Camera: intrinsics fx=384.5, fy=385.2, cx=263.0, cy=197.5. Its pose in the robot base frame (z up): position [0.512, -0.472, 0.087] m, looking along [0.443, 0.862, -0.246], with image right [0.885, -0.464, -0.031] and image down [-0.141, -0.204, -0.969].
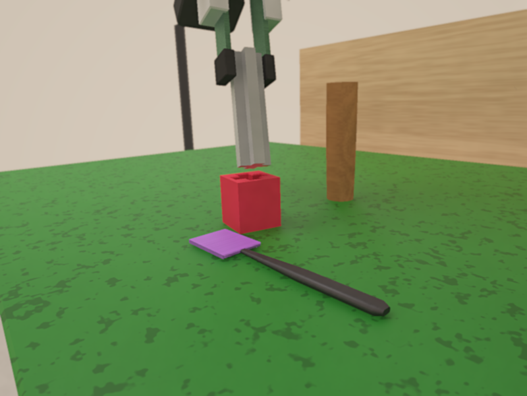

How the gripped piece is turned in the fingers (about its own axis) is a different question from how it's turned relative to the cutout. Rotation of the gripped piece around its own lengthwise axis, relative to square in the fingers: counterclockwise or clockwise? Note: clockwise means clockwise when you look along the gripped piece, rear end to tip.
Clockwise
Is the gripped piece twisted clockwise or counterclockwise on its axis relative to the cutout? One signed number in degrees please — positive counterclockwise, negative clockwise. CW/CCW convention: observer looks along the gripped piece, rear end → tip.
-6
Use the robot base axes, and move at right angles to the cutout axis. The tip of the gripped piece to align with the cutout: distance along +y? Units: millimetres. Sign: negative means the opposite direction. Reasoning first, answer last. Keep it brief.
Move right ≈ -4.0 mm, along [0.90, -0.43, 0.00]
Move to the far side ≈ 6.0 mm, along [0.43, 0.90, 0.00]
y: -4.0 × -0.43 + 6.0 × 0.9 = 7.1 mm
So: 7.1
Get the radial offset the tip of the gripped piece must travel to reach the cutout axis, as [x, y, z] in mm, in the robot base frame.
[-1.0, 7.1, 0.0]
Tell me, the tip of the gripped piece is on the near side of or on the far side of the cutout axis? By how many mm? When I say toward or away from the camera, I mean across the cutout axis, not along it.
Hard to tell from this view: somewhere between 20.0 mm to the near side and 3.0 mm to the near side. A closer look or another angle would help.
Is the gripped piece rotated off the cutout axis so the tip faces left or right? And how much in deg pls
Right, 3 degrees
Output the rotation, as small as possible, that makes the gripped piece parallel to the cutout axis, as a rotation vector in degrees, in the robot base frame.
[17, -5, 0]
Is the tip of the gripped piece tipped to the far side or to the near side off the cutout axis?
Near side
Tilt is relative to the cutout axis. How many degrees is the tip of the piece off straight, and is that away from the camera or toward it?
18°, toward the camera
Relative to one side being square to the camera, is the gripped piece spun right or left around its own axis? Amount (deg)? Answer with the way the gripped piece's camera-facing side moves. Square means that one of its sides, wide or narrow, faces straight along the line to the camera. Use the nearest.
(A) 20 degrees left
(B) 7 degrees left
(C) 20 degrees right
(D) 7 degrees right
C
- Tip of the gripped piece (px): (254, 166)
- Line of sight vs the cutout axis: 79 degrees
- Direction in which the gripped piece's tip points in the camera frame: [0.09, 0.99, -0.06]
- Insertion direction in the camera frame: [0.03, 0.97, 0.25]
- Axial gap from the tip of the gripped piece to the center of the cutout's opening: 8.5 mm
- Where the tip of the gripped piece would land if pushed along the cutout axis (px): (254, 177)
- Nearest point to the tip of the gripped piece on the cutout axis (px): (248, 165)
